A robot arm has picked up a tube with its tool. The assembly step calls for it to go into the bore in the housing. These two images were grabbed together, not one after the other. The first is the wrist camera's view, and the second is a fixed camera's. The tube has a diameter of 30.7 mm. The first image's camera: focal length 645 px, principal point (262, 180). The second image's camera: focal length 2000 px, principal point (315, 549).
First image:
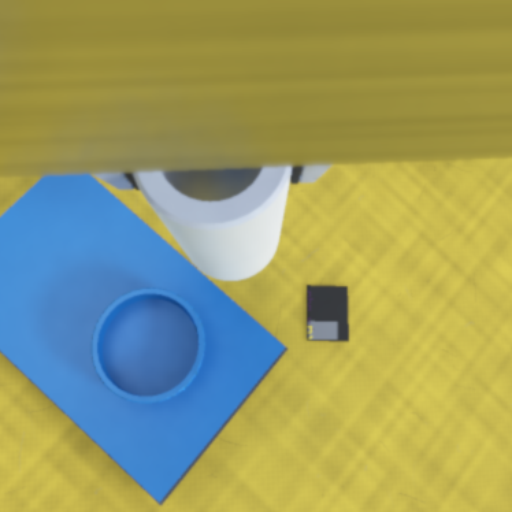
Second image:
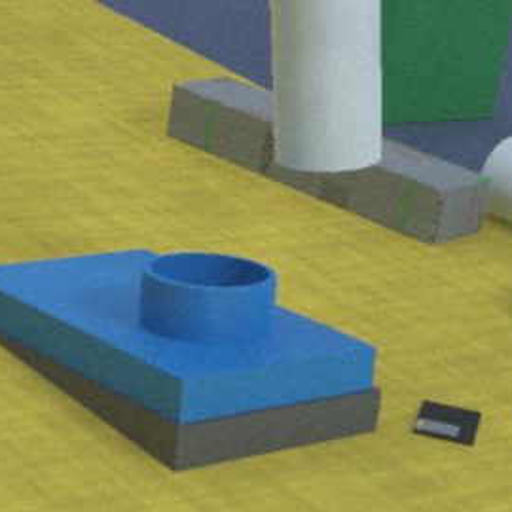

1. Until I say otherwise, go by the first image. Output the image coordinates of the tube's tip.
(231, 232)

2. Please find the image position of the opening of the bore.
(148, 343)

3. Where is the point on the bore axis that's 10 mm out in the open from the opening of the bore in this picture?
(146, 341)

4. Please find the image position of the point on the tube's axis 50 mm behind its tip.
(222, 195)

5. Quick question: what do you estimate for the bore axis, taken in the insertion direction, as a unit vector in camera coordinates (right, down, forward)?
[-0.10, 0.32, 0.94]

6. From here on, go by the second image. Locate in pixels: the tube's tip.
(328, 157)

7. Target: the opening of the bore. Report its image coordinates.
(209, 269)

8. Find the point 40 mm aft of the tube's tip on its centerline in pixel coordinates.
(325, 17)

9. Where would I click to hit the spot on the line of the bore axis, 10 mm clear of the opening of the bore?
(211, 235)

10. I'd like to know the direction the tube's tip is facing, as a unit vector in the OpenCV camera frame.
[0.02, 0.90, 0.43]

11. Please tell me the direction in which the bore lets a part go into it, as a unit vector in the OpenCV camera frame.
[-0.09, 0.92, 0.39]

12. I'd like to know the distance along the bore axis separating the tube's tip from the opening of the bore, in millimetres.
28.7 mm

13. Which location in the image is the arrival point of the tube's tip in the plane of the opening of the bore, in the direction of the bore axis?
(319, 254)

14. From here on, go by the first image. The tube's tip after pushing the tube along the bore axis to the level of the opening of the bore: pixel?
(226, 251)

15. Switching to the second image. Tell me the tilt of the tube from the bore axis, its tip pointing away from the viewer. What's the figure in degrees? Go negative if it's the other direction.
2.7

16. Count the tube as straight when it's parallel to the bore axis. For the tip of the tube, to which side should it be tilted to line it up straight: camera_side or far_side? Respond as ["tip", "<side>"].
["tip", "camera_side"]

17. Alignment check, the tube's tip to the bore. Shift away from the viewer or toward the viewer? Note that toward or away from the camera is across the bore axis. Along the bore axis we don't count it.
Toward

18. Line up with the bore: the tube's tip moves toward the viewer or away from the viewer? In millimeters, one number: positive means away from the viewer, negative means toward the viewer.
-27.4

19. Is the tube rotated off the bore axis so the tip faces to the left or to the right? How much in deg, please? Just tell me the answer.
Right, 6.1 degrees
